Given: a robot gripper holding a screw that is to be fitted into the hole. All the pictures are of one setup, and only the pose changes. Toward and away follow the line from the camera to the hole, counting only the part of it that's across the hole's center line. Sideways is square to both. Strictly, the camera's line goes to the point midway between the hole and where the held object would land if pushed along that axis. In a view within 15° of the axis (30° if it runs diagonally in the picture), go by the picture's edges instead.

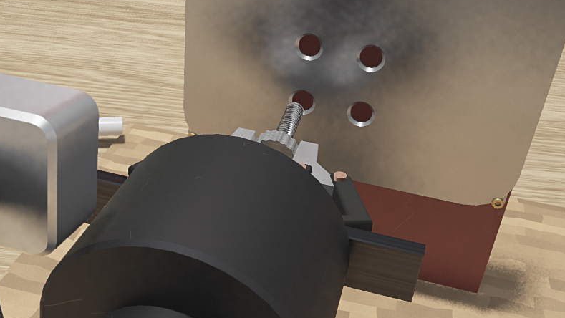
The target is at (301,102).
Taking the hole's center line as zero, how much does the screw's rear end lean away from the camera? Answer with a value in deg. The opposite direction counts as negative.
9
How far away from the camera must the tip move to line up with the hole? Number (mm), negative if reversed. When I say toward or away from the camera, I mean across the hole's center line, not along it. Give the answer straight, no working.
-3
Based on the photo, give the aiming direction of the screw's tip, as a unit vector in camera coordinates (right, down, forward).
[0.28, -0.63, 0.73]

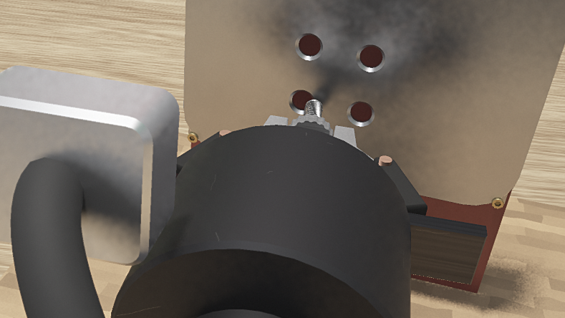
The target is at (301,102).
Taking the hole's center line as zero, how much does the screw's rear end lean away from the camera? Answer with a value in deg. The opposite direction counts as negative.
-6
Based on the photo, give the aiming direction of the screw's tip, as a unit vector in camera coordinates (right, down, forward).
[0.11, -0.47, 0.87]

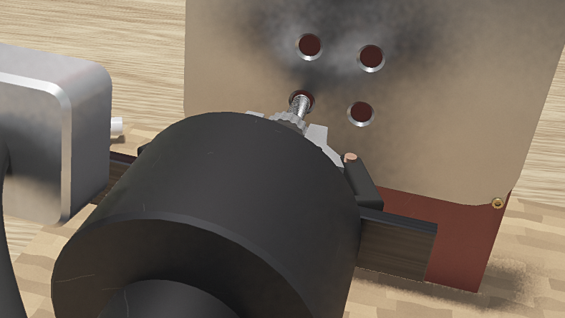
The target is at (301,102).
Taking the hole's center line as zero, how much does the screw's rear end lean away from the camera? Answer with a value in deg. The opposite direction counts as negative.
0
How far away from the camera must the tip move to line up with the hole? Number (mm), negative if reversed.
0
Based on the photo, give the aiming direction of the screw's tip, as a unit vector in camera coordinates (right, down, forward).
[0.25, -0.51, 0.82]

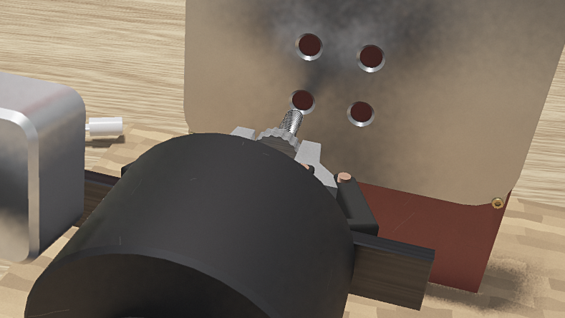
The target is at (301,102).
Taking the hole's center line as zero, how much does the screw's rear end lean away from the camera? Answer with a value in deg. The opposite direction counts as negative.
0
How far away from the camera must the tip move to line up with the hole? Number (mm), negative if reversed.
0
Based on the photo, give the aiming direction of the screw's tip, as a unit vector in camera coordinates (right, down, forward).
[0.25, -0.51, 0.82]

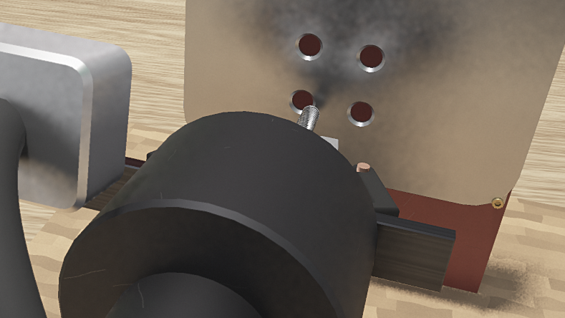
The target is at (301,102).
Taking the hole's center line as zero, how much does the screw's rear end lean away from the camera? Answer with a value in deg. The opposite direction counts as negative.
1
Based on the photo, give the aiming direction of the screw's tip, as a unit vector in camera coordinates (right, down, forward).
[0.26, -0.52, 0.81]

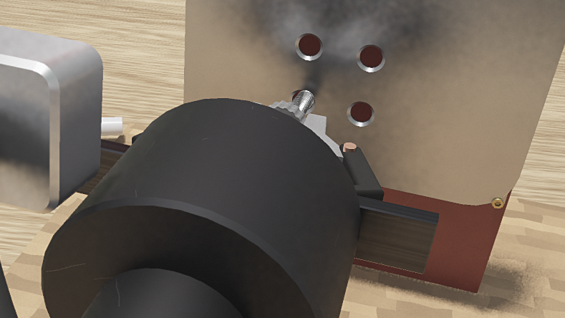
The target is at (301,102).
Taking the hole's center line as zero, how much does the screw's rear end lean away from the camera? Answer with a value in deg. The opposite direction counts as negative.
-2
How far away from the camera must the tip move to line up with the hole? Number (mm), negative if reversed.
4
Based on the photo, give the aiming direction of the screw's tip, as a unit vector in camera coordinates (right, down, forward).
[0.33, -0.43, 0.84]

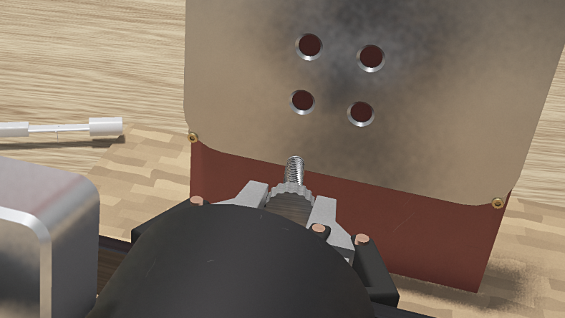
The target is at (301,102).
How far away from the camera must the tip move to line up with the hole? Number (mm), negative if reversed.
-11
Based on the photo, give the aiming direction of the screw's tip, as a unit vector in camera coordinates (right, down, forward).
[0.09, -0.53, 0.84]

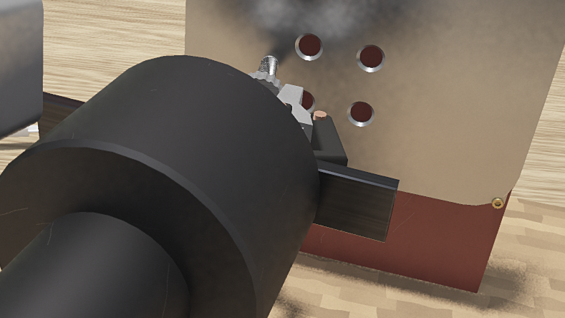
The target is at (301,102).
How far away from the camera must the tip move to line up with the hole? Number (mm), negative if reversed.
9
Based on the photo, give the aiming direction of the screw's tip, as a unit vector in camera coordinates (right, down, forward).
[0.12, -0.54, 0.84]
